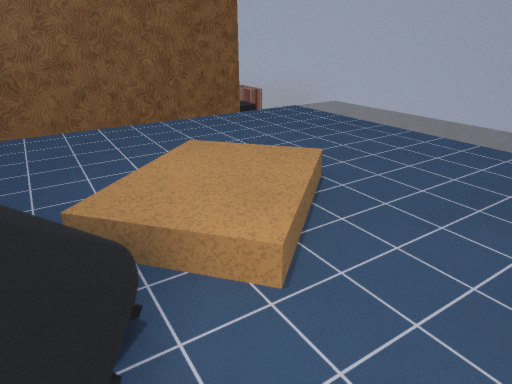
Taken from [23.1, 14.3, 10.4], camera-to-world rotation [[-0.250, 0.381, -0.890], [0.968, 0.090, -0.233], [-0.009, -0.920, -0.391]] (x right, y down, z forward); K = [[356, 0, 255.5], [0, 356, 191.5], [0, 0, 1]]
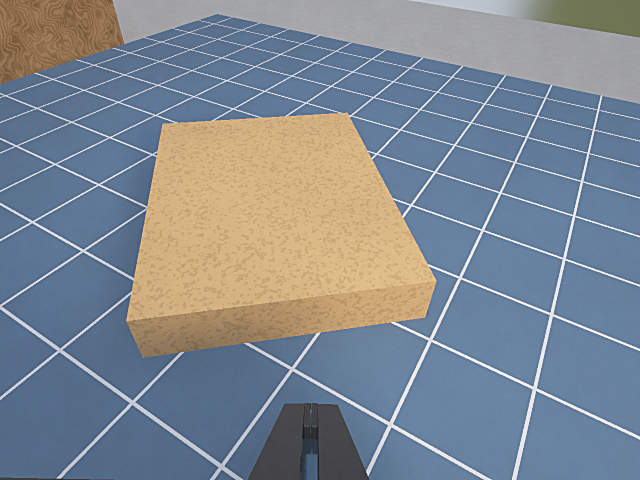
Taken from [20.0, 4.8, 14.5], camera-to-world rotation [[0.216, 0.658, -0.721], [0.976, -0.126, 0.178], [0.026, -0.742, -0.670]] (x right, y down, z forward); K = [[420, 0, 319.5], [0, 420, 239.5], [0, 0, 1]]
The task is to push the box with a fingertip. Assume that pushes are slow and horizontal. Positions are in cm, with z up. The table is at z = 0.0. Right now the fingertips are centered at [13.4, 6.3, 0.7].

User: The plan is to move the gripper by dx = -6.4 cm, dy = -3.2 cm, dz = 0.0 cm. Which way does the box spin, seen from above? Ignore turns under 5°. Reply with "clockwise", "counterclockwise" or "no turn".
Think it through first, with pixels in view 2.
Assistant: The push goes from [311, 408] to [209, 284].
In view 2, it goes mostly up.
The center of mass is at [271, 203]. Projected to the push's height, it's at [271, 211].
The push's line passes left of the center of mass.
Pushing up, left of the center of mass, turns it clockwise.
Answer: clockwise

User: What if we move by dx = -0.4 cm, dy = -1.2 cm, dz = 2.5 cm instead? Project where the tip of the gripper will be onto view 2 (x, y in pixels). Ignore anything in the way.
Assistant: [271, 363]
